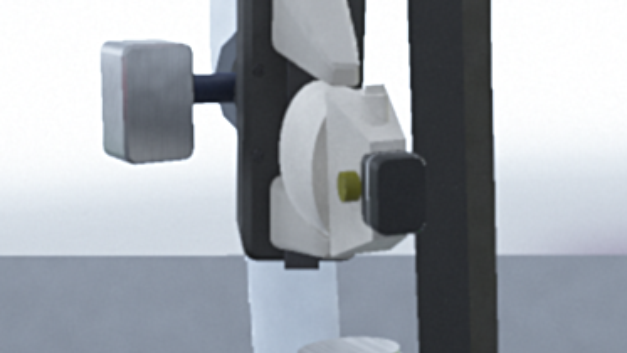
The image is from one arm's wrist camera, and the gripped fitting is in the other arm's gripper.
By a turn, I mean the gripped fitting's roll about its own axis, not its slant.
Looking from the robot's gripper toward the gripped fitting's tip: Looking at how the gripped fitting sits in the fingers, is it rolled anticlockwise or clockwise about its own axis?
Clockwise
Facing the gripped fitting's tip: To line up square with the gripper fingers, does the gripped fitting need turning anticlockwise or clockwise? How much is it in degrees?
Clockwise, 3 degrees
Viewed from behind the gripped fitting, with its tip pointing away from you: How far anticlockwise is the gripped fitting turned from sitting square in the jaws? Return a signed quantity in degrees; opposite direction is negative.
-3
